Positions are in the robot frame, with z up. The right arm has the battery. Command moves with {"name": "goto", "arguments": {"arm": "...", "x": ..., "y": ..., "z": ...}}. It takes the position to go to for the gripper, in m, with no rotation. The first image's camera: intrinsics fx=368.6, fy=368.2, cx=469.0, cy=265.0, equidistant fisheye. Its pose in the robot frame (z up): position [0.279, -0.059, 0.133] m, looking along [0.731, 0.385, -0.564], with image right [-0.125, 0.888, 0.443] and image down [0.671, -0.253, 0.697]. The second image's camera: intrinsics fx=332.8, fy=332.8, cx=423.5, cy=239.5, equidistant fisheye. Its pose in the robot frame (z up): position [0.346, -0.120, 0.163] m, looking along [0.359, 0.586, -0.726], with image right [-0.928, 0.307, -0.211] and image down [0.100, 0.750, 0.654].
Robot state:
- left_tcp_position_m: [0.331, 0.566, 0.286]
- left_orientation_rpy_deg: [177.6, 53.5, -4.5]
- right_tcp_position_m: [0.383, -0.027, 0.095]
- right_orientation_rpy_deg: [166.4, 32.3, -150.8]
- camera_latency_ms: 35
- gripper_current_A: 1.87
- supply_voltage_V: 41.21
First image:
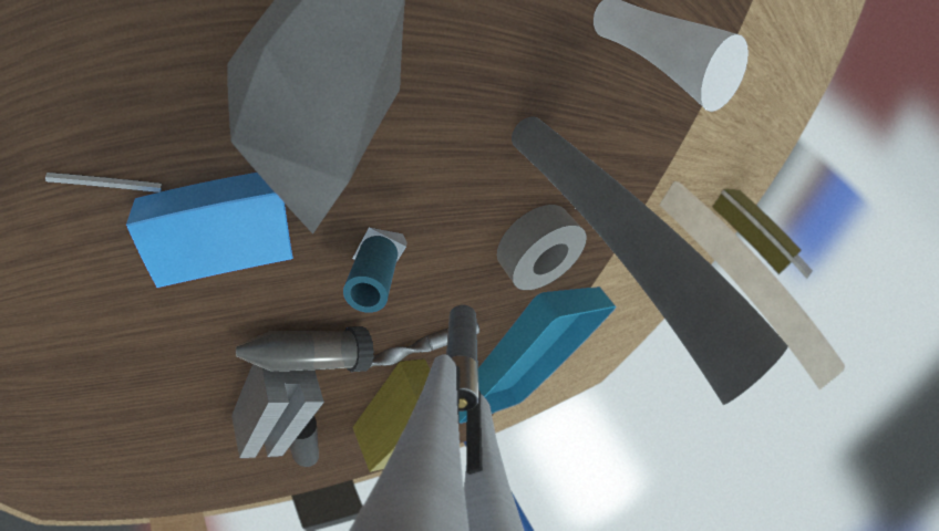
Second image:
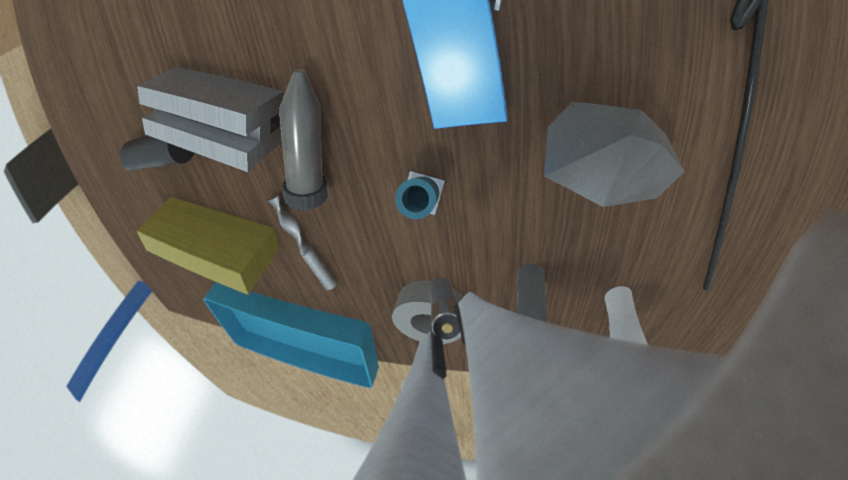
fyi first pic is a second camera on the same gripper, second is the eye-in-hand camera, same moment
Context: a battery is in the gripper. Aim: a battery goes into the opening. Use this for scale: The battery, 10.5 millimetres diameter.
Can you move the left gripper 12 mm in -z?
{"name": "goto", "arguments": {"arm": "left", "x": 0.331, "y": 0.566, "z": 0.274}}

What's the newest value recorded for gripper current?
1.87 A
